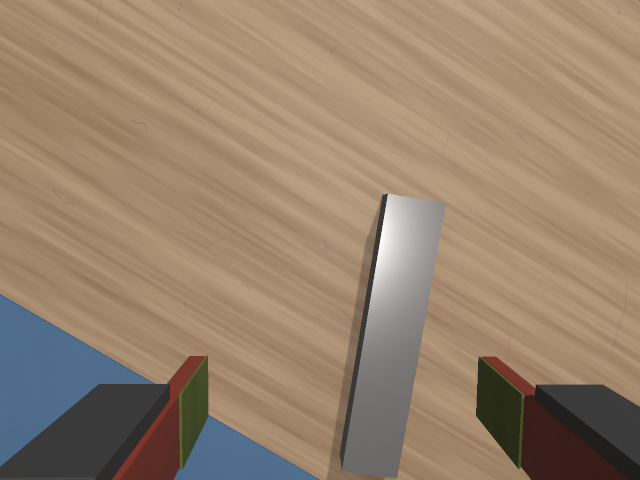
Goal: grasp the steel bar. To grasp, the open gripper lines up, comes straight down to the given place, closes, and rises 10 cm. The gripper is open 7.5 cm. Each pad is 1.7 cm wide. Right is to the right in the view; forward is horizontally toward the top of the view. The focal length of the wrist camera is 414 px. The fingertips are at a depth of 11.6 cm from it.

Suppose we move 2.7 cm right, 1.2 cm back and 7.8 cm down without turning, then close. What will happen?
It's held firmly, and lifts cleanly.

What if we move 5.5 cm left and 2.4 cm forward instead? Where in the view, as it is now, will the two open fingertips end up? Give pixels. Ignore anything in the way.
(1, 301) and (281, 302)

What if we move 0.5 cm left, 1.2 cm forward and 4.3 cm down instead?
(221, 305) and (418, 306)

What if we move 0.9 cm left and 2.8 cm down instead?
(201, 352) and (418, 352)
